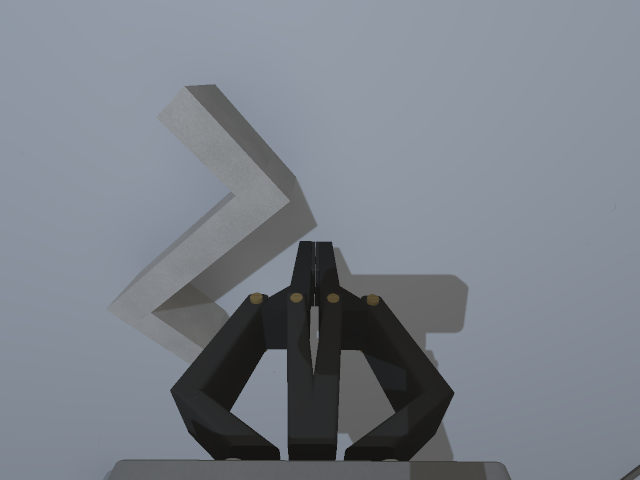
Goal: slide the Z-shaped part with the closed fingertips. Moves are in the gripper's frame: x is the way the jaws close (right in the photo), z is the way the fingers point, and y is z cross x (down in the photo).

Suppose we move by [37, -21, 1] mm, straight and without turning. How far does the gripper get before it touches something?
All the way
